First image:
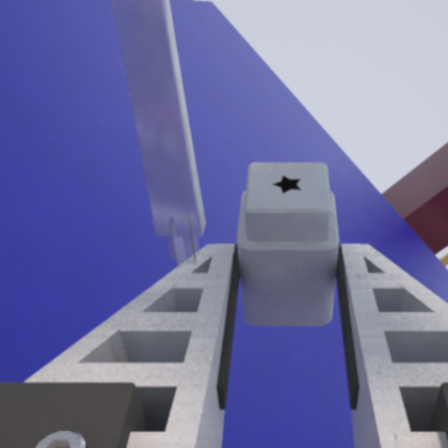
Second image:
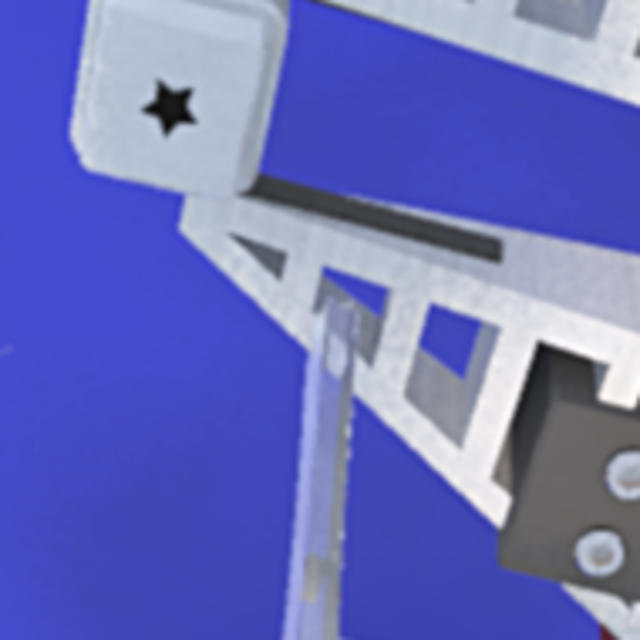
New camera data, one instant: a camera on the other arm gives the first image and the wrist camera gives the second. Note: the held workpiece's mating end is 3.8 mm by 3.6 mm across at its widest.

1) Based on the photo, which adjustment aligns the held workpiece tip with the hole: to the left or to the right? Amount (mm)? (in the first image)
15.1 mm right
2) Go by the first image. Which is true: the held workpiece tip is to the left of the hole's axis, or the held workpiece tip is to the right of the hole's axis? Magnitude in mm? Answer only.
15.1 mm left
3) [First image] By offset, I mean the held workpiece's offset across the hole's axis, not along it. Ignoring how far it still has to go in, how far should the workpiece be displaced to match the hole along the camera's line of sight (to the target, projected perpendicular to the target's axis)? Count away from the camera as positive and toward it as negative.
+14.8 mm
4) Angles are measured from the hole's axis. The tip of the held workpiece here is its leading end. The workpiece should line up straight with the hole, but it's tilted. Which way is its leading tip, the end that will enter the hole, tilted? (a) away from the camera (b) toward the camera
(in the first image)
b
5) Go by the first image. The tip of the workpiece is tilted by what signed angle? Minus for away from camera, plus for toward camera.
+2°
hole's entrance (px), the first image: [288, 184]
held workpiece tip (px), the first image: [186, 258]
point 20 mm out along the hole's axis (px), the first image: [288, 58]
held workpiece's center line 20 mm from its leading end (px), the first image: [161, 119]
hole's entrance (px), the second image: [170, 108]
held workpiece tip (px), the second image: [335, 315]
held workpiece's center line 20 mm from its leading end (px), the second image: [327, 420]
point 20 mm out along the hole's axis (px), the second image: [148, 194]
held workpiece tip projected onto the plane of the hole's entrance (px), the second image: [335, 314]
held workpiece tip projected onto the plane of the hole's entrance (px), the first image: [186, 260]
